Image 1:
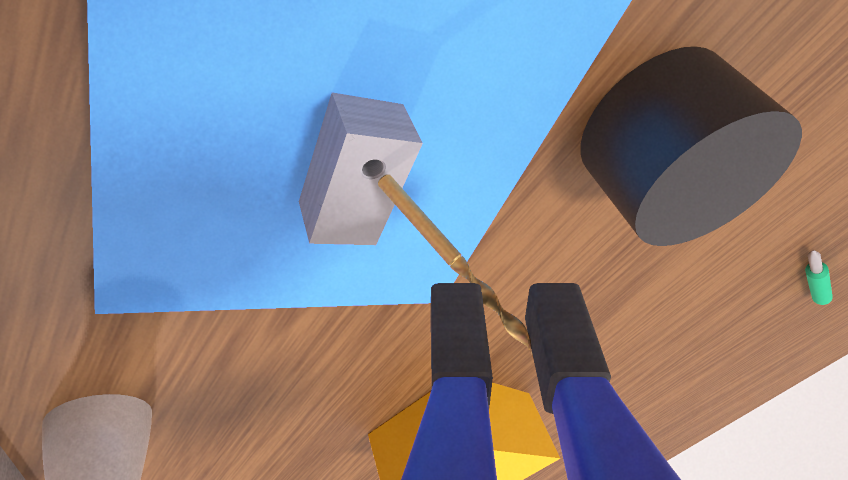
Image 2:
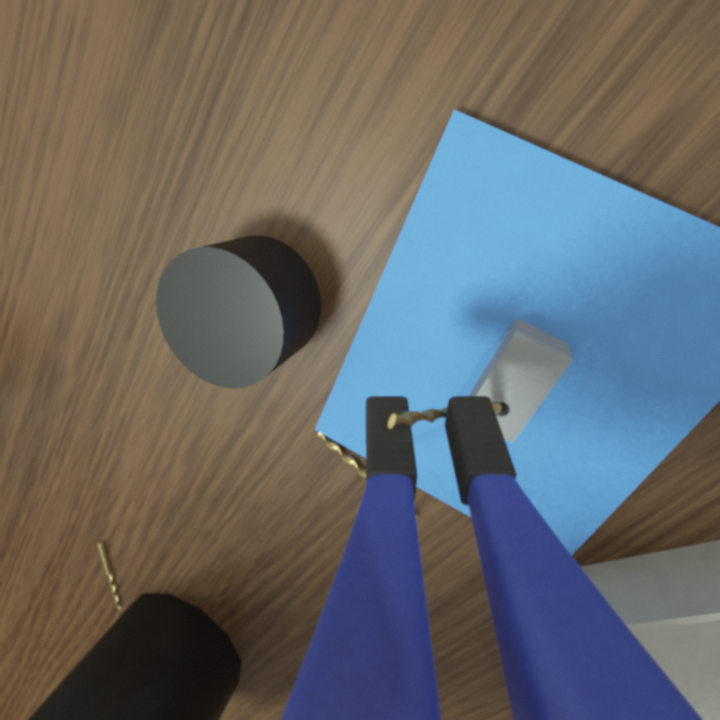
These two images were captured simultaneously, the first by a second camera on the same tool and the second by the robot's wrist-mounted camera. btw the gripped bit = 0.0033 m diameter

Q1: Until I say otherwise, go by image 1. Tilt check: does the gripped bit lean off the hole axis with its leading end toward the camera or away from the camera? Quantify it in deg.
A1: toward, 24°
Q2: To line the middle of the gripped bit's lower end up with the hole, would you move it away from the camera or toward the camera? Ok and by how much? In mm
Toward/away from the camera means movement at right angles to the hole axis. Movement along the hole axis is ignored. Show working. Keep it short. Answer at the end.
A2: Image 1: leading end at (383, 178), hole at (373, 169)
Image 2: leading end at (496, 407), hole at (501, 410)
Let g be the gap along the axis, d the offset away from image 1's camera, and s the offset to the right in image 1
s ≈ 1.1 mm
In image 1 it looks 2.5 mm out along the axis: 0.69 g + 0.73 d - 0.01 s = 2.5
In image 2 it looks -0.6 mm out along the axis: 0.46 g - 0.88 d + 0.16 s = -0.6
Solving: g = 1.7 mm, d = 1.8 mm
Answer: toward, 1.8 mm
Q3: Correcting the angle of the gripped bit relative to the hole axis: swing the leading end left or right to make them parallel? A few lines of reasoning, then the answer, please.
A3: Leading end at (383, 178)
30 mm back along its center line: (480, 289)
If it were straight, that would be at (429, 294)
The difference has a component of 52.6 px right
At about 5.48 px/mm, that's 52.6 / 5.48 = 9.6 mm
Its rear end leans asin(9.6 / 30) = 19° that way, so its leading end points left
Answer: right
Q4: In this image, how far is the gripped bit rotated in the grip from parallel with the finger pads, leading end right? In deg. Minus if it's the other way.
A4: -40
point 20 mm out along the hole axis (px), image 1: (401, 240)
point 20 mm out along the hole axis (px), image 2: (498, 446)
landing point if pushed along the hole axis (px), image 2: (496, 404)
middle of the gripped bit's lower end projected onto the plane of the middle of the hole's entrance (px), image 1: (380, 173)
